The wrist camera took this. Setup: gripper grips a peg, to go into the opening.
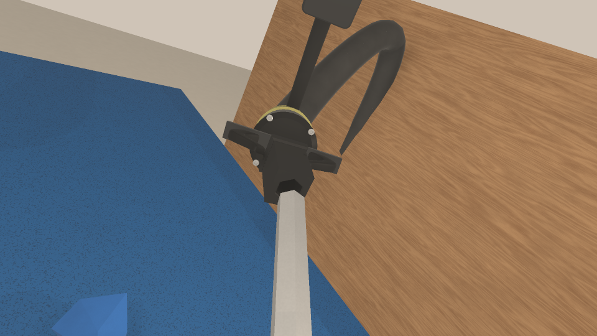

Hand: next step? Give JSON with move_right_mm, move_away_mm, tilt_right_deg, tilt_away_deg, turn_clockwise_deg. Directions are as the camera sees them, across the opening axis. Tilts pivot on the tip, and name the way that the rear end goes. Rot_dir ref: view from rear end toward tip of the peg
{"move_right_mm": 0.0, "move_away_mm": 0.0, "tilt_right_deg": 7, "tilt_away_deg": -1, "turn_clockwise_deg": 8}
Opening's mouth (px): (289, 190)
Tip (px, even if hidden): (290, 199)
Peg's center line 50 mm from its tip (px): (290, 287)
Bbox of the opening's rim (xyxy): [276, 180, 301, 200]
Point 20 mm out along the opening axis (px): (293, 215)
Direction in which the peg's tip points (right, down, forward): [-0.02, -0.59, 0.81]
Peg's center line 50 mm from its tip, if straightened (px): (306, 283)
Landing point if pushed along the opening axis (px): (289, 190)
